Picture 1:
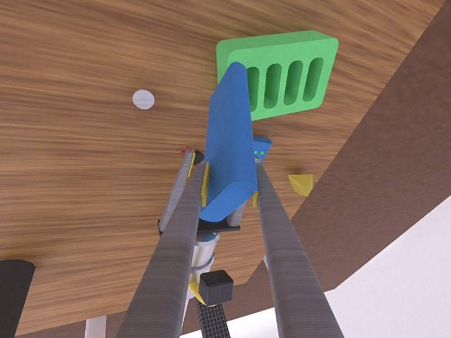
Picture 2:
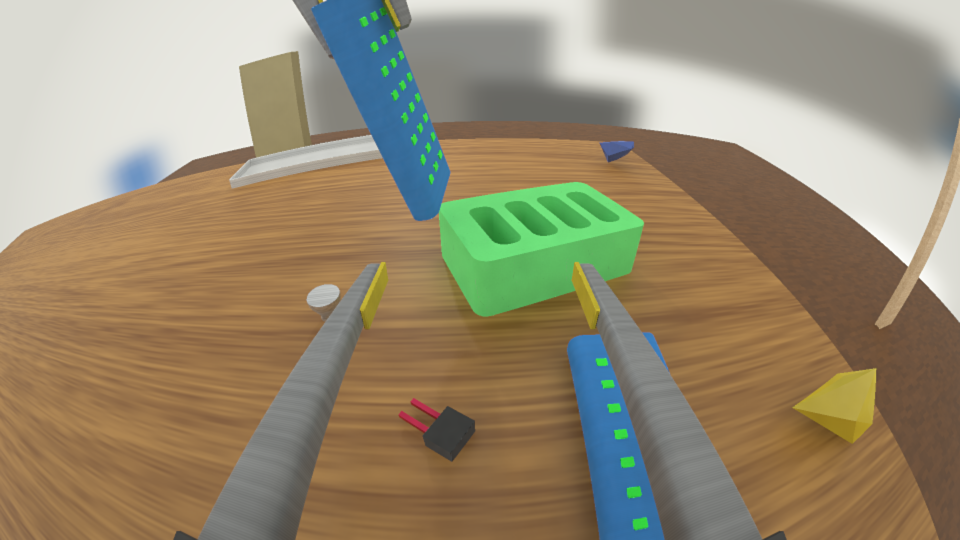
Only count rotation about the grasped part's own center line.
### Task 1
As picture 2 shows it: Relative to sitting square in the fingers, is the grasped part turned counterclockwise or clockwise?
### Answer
Clockwise
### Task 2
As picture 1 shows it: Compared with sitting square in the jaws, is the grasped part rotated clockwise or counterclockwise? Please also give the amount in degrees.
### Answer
Clockwise, 30°
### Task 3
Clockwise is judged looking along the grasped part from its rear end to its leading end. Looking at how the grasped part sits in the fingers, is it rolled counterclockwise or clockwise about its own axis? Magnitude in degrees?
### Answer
Clockwise, 30°
